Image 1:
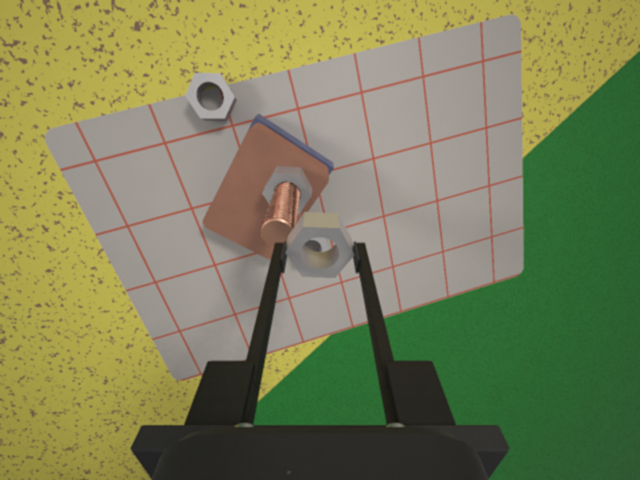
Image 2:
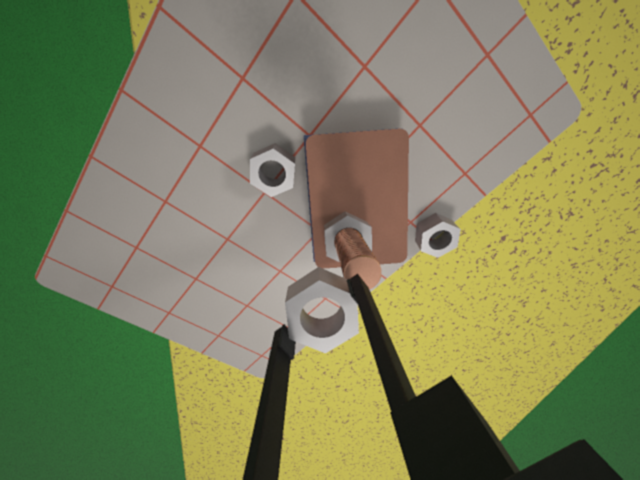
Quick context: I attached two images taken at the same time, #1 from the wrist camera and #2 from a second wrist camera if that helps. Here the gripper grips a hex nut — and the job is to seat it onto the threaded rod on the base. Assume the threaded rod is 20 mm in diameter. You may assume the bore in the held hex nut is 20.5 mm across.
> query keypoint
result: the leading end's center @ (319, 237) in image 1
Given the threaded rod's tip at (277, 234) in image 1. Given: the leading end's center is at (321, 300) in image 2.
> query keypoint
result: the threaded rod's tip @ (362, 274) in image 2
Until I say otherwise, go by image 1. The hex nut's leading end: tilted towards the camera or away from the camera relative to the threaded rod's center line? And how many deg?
0°

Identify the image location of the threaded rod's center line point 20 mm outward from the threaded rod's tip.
(272, 253)

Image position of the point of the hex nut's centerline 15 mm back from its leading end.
(319, 251)

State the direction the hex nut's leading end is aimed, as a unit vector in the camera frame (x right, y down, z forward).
[0.00, -0.52, 0.85]

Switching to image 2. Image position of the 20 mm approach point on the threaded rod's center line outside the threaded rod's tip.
(370, 291)

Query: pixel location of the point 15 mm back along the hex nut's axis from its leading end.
(322, 315)

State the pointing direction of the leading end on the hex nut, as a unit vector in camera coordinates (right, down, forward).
[-0.03, -0.27, 0.96]

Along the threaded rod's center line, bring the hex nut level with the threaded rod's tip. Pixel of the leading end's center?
(321, 299)

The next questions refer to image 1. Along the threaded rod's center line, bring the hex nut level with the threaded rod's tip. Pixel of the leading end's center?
(319, 236)
